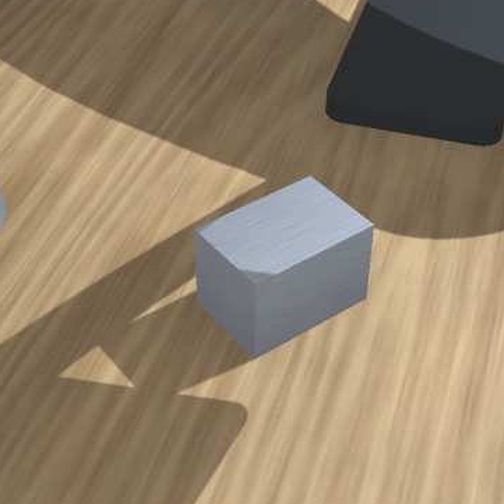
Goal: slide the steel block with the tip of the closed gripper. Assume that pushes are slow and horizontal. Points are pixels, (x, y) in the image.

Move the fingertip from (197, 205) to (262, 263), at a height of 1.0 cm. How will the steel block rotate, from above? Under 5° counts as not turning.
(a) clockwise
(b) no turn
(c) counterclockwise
b
